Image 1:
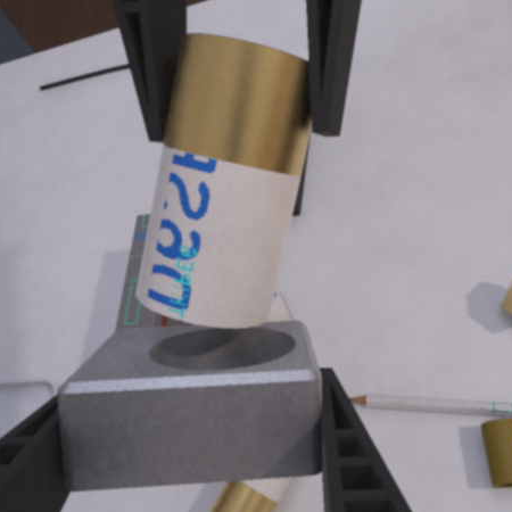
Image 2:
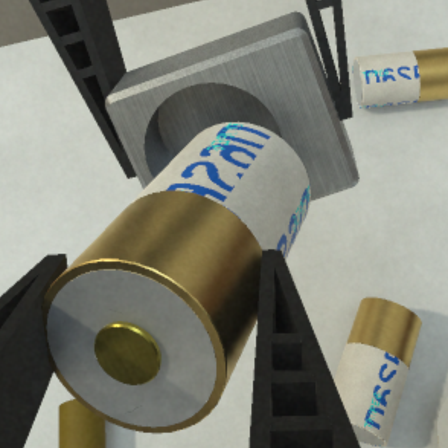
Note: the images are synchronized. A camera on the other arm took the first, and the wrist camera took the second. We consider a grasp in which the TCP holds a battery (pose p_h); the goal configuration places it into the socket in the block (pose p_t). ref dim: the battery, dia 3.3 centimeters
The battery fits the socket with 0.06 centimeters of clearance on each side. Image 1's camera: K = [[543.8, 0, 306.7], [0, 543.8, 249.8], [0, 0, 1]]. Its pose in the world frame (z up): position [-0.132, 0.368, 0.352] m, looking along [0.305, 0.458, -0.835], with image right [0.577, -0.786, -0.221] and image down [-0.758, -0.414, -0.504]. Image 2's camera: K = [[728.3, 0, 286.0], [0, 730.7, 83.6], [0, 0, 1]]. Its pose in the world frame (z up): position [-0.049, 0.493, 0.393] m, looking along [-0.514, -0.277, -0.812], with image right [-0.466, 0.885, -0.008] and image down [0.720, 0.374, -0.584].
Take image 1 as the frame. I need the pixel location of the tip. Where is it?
(204, 304)
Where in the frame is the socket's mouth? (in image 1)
(223, 345)
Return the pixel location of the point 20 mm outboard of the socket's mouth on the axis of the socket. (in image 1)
(219, 261)
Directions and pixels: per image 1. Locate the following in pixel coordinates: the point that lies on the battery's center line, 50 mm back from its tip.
(245, 102)
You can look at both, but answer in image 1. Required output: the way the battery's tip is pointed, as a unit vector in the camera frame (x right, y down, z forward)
[-0.22, 0.96, 0.16]
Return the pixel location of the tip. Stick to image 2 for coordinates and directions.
(243, 186)
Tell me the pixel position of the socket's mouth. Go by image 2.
(213, 149)
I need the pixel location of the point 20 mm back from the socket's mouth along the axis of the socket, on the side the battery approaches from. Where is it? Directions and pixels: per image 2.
(205, 183)
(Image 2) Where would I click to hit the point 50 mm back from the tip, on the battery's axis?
(157, 310)
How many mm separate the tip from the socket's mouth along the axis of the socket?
8.2 mm
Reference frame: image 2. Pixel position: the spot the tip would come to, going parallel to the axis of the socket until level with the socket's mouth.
(245, 172)
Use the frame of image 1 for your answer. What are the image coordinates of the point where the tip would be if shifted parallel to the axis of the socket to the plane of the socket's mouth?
(205, 336)
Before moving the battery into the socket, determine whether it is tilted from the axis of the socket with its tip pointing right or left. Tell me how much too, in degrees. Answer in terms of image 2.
right, 14 deg
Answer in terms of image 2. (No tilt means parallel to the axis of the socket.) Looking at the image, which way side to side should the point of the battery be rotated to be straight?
Left
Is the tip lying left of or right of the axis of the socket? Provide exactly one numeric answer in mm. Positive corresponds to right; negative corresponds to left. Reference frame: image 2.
8.7
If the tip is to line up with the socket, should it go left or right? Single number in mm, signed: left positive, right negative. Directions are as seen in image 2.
8.7
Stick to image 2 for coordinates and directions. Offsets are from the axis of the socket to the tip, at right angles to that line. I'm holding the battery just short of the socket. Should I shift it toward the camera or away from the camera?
I should shift it toward the camera.
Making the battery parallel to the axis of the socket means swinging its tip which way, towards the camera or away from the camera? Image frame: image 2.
away
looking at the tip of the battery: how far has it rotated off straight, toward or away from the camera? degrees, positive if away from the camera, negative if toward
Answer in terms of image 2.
-4°
